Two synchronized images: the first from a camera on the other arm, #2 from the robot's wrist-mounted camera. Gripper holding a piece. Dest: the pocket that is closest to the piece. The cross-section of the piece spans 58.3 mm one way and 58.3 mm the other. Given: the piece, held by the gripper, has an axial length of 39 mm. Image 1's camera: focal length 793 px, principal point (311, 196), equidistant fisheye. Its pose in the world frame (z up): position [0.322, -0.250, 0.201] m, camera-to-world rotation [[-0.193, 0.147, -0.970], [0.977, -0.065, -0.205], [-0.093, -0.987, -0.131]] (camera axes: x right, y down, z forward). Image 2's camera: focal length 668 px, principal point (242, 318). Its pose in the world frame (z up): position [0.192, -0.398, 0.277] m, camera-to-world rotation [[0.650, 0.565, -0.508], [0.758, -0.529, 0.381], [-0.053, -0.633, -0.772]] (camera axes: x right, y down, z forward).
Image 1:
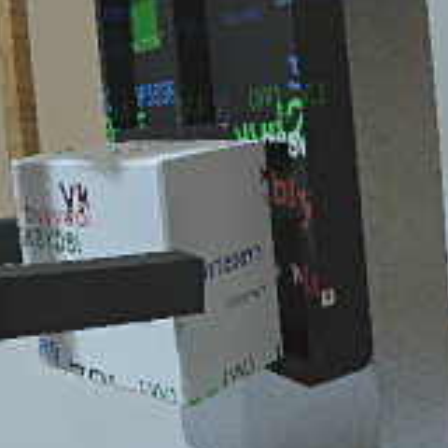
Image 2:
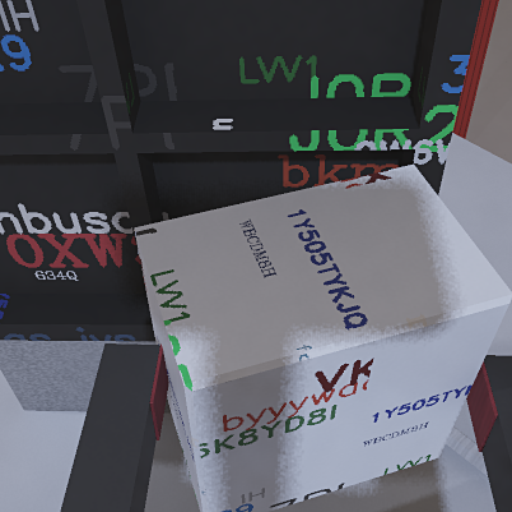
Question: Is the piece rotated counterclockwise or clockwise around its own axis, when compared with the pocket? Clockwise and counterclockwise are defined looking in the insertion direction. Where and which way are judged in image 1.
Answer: clockwise

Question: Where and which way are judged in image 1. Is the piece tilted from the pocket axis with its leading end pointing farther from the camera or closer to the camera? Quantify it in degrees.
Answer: 20.0° farther

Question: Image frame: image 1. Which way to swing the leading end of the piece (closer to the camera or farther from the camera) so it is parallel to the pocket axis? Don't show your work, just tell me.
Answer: closer

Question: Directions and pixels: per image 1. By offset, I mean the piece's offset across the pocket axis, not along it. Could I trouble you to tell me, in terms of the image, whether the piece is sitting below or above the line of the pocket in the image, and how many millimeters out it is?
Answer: Above, 3 mm

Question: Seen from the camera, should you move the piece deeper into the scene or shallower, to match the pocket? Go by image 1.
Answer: Deeper

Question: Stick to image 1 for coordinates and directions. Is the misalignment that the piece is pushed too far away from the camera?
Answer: No

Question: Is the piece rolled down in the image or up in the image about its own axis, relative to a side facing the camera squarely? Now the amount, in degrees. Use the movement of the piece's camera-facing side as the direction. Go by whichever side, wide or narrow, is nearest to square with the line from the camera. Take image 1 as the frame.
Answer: 17.3° down

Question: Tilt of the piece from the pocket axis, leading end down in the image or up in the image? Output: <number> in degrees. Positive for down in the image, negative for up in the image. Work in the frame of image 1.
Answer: -5.0

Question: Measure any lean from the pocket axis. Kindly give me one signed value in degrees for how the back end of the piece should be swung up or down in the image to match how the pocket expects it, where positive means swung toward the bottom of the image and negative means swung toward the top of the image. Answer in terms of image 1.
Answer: -5.0°

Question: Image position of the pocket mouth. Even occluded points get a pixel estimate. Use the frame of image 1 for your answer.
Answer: (242, 243)

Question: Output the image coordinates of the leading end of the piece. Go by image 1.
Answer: (193, 242)

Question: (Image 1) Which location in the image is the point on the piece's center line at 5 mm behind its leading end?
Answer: (181, 246)

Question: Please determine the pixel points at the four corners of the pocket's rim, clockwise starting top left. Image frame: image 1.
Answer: (185, 142), (288, 141), (310, 363), (207, 322)

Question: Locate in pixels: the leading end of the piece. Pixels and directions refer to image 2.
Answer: (274, 289)

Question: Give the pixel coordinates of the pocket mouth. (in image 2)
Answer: (276, 250)

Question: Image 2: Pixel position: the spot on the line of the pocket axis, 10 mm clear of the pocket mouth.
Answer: (275, 280)

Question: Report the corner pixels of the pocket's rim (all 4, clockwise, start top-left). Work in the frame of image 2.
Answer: (136, 153), (415, 149), (384, 326), (173, 325)

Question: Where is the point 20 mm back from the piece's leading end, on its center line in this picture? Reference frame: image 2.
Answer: (305, 356)

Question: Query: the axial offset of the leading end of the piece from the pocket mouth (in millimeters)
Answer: 16

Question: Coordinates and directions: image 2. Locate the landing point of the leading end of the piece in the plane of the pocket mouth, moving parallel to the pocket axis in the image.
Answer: (275, 241)

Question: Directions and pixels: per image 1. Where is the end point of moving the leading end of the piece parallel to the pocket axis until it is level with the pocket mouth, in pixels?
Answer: (241, 232)

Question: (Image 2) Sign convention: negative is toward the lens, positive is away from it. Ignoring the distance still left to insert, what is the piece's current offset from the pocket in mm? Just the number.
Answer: -3

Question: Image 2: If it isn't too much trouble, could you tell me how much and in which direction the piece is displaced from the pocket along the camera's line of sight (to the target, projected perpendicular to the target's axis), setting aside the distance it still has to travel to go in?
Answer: 3 mm toward the camera
